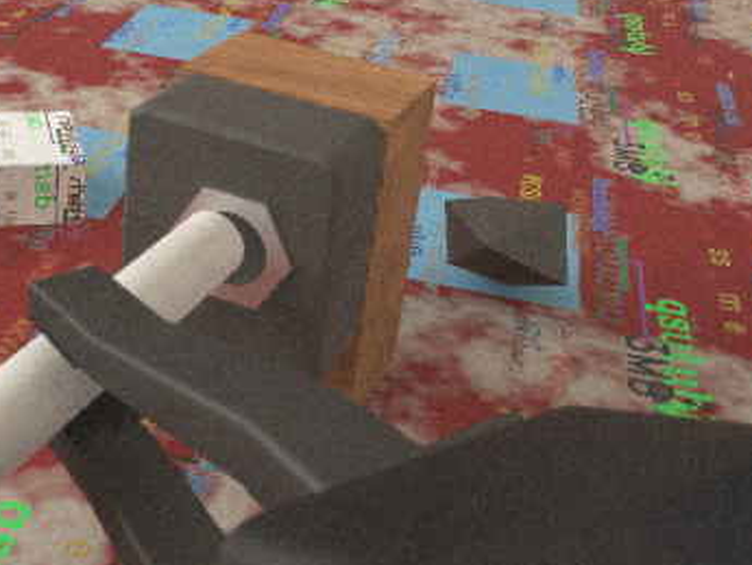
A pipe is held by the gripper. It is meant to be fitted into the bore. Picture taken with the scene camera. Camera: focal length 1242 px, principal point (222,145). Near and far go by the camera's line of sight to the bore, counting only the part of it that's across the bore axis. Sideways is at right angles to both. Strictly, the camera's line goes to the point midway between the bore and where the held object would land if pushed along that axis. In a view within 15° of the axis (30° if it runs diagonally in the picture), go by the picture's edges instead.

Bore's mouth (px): (229,248)
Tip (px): (212,243)
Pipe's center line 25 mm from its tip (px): (164,284)
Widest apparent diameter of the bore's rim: 81 px
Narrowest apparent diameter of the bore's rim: 64 px
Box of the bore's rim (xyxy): [194, 211, 266, 285]
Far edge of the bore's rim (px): (205,269)
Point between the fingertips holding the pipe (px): (63,343)
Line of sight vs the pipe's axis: 38°
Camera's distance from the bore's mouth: 32.2 cm
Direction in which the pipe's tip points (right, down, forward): [0.47, -0.34, 0.82]
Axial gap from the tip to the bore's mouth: 0.1 mm
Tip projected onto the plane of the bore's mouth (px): (213,242)
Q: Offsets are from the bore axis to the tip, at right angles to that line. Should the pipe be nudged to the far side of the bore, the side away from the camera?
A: No
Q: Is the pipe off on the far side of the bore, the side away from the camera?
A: Yes
